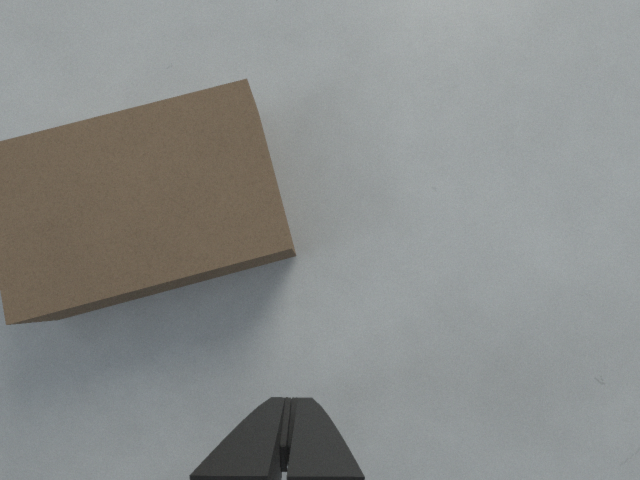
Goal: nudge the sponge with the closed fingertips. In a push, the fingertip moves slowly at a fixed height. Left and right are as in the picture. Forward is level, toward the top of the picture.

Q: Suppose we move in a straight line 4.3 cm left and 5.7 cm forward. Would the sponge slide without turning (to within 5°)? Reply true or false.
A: true
